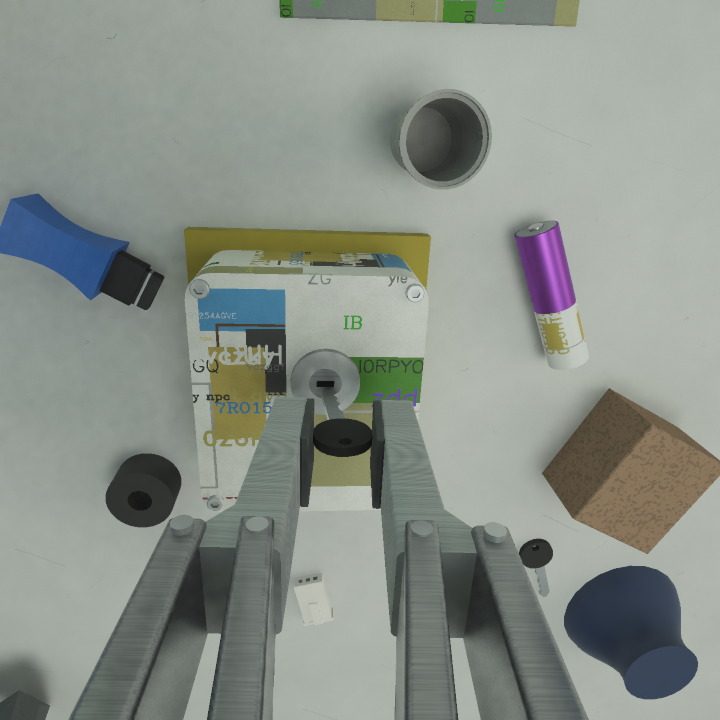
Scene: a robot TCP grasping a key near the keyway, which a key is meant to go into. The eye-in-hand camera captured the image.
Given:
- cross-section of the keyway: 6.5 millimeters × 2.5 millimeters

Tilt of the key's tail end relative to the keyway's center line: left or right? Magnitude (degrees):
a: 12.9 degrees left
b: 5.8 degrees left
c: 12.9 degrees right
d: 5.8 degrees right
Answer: d

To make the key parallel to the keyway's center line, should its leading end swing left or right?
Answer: right

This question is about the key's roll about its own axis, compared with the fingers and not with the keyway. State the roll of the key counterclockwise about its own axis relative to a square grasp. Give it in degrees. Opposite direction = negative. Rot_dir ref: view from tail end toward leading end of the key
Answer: 0.0

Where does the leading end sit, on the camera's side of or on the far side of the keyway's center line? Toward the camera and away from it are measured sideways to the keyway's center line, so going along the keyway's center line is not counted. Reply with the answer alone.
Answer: far side

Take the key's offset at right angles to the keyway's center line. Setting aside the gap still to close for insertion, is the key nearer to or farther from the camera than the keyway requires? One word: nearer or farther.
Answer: farther

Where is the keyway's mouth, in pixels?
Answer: (325, 383)

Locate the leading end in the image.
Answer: (329, 391)

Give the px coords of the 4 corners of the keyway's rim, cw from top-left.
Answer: (316, 380), (334, 380), (334, 387), (316, 386)

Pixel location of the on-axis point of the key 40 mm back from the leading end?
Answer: (346, 448)

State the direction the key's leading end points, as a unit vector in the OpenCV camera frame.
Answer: [-0.18, -0.37, 0.91]

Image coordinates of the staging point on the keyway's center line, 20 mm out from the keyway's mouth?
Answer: (326, 408)

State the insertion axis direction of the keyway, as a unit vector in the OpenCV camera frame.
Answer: [-0.08, -0.38, 0.92]

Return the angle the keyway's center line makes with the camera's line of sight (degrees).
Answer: 24.8 degrees

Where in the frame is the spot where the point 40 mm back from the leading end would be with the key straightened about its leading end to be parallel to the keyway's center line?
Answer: (332, 449)

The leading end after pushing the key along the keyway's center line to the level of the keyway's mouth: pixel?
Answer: (329, 390)

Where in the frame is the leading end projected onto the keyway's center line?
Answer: (325, 385)
